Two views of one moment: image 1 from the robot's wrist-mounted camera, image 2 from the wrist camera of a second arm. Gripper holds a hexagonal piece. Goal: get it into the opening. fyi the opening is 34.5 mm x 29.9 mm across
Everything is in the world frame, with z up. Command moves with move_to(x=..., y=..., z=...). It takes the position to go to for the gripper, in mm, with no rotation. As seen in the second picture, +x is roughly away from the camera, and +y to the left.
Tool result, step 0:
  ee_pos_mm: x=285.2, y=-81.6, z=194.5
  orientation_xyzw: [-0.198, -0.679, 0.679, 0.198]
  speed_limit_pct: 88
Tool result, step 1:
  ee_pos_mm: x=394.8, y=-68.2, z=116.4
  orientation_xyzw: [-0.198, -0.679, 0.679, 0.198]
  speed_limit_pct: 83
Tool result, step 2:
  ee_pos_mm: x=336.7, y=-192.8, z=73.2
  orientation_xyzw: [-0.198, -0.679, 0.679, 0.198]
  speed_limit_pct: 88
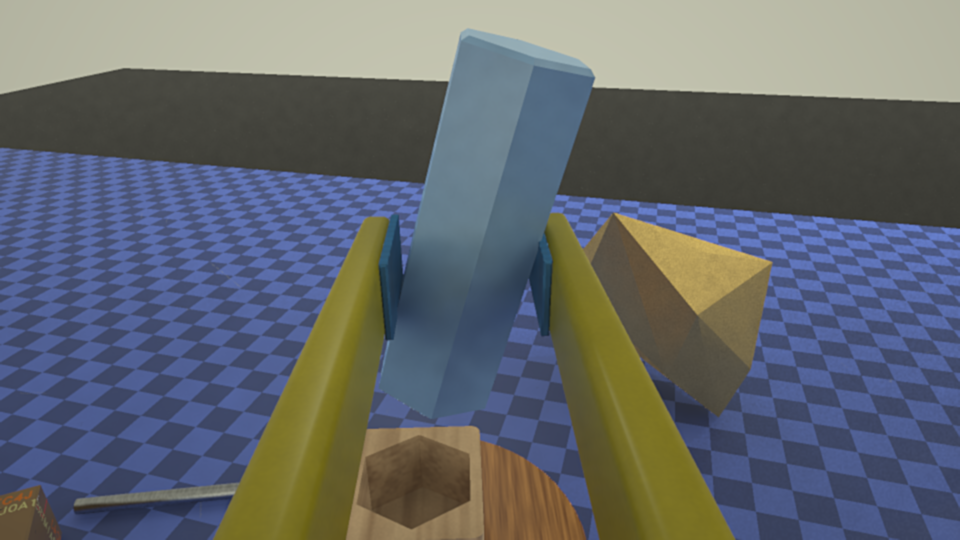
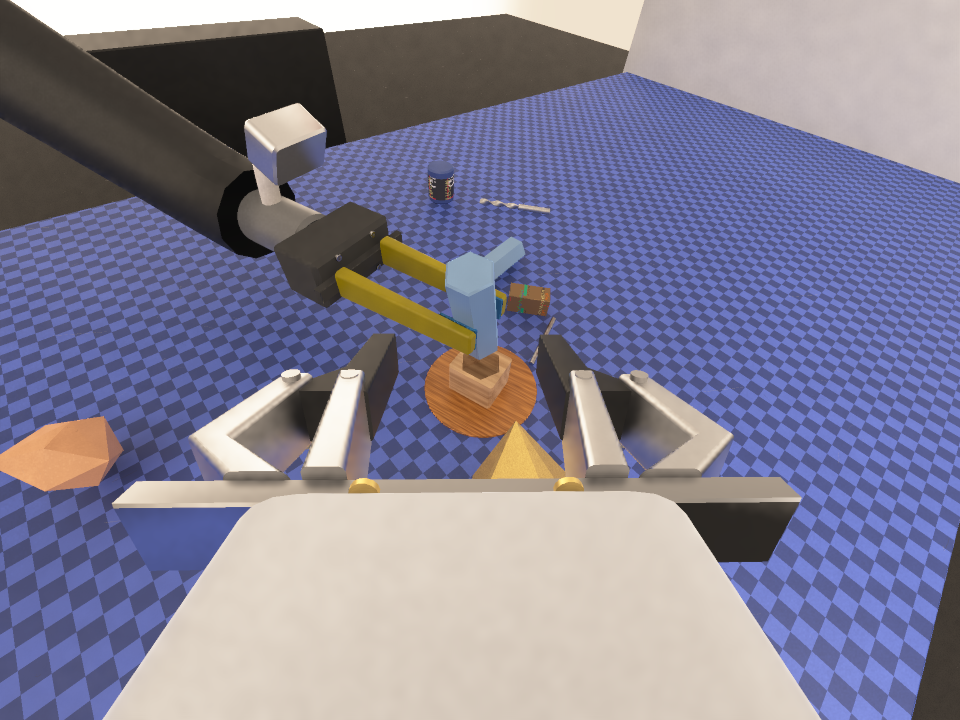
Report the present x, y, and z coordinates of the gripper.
x=336.7, y=-192.8, z=73.2

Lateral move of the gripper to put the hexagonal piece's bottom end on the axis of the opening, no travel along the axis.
move_to(x=341.9, y=-195.8, z=73.2)

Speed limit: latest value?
88%

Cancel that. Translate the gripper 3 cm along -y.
move_to(x=336.7, y=-222.8, z=73.2)
